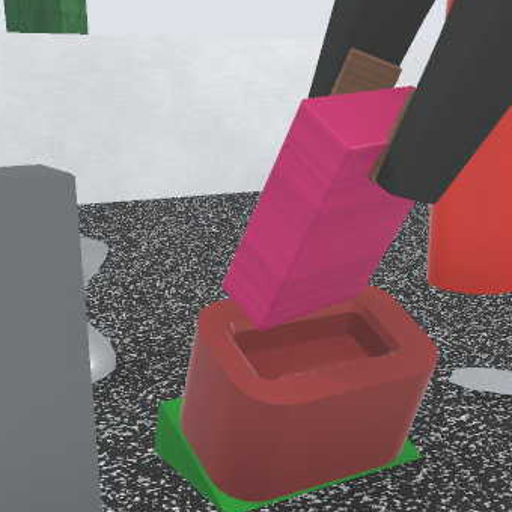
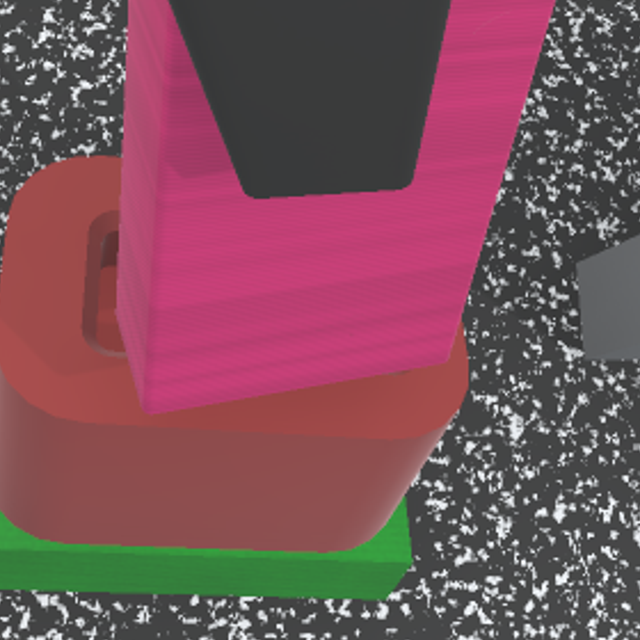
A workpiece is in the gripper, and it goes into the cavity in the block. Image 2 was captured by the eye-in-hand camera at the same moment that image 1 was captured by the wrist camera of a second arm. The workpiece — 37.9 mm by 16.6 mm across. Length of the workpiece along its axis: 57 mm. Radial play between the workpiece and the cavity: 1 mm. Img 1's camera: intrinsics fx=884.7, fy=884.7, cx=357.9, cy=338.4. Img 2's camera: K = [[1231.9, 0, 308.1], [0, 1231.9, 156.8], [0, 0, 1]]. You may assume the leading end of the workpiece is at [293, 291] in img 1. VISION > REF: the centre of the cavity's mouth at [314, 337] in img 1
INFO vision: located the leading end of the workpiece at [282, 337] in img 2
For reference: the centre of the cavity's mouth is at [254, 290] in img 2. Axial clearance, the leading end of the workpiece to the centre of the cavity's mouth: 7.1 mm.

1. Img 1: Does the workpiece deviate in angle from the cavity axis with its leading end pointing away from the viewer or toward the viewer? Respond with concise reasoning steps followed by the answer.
If it were straight, the workpiece would be seen about 55° from end-on
It's seen about 51° from end-on
Its back end leans 55 - 51 = 4° toward the viewer, so its leading end points away from the viewer
Answer: Away
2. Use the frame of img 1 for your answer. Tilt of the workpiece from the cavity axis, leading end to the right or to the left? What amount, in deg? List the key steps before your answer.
Leading end at [293, 291]
50 mm back along its center line: [372, 137]
If it were straight, that would be at [338, 116]
The difference has a component of 38.1 px to the right
At about 4.43 px/mm, that's 38.1 / 4.43 = 8.6 mm
Its back end leans asin(8.6 / 50) = 10° that way, so its leading end points to the left
Answer: Left, 10 deg
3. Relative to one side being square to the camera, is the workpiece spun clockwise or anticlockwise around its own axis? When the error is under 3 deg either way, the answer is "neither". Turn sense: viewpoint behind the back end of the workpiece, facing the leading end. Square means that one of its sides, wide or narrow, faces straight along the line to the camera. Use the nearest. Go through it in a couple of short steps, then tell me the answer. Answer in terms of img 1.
Across its leading end, its midline runs from [275, 270] to [311, 311]
Square to the camera, that would run from [266, 277] to [320, 304]
So it's rolled about 32° clockwise
Answer: Clockwise
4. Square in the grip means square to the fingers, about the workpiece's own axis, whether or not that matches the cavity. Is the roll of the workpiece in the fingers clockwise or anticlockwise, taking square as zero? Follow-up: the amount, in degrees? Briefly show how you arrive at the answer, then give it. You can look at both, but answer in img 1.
Across its leading end, its midline runs from [275, 270] to [311, 311]
Square in the fingers, that would run from [281, 269] to [306, 313]
So it's rolled about 14° anticlockwise
Answer: Anticlockwise, 14 deg
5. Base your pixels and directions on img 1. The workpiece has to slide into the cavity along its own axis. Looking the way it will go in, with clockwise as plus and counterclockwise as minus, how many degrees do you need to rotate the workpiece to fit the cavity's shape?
+13°
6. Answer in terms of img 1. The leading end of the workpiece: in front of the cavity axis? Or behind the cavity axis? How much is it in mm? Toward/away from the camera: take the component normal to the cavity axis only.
Behind, 7.8 mm
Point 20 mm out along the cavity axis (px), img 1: [332, 275]
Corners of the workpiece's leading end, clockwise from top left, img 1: [221, 286], [323, 256], [359, 294], [258, 331]
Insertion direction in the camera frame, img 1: [-0.25, 0.76, 0.60]
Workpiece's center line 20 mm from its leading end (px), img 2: [302, 216]
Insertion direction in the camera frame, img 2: [-0.22, 0.64, 0.74]
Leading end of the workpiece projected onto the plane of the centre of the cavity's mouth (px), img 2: [271, 367]
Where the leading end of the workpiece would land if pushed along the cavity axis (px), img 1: [288, 312]
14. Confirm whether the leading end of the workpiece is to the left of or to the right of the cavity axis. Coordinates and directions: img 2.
Right
